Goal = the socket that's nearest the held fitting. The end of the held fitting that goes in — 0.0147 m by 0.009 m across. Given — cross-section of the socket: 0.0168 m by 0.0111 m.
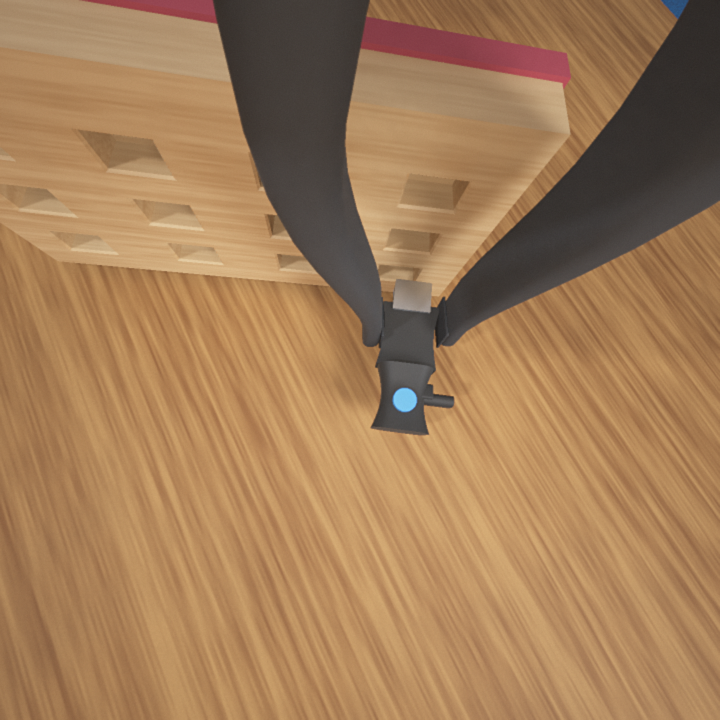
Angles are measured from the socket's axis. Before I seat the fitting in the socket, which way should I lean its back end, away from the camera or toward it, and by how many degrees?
Away from the camera, by 2 degrees.

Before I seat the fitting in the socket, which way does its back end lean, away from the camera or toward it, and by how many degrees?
Toward the camera, by 2 degrees.

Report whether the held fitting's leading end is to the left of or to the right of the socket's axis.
Right

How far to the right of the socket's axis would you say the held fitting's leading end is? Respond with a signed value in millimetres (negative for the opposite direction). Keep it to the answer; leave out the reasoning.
+6.3

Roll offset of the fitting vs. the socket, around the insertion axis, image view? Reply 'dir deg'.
ccw 6

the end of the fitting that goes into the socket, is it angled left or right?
right

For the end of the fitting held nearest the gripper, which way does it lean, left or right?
left
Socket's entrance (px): (397, 274)
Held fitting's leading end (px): (412, 286)
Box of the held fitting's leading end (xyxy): [394, 278, 431, 293]
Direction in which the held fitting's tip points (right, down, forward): [0.13, -0.95, 0.27]
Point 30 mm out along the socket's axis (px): (396, 342)
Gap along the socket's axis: 4.9 mm
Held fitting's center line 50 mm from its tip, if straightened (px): (412, 406)
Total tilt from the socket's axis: 5°
